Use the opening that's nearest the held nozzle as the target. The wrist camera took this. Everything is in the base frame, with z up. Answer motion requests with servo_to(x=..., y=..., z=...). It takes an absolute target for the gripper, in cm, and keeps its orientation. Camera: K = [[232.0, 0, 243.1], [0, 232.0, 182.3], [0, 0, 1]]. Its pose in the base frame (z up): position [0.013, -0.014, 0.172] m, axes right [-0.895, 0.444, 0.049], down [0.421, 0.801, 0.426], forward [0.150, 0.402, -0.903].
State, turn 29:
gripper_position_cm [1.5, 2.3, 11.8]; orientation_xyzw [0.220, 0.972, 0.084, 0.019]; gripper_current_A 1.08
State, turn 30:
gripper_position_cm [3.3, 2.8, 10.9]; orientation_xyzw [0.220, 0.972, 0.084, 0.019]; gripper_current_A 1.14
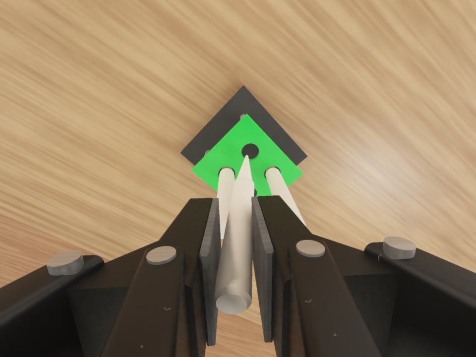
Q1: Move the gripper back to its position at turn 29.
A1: servo_to(x=1.5, y=2.3, z=11.8)
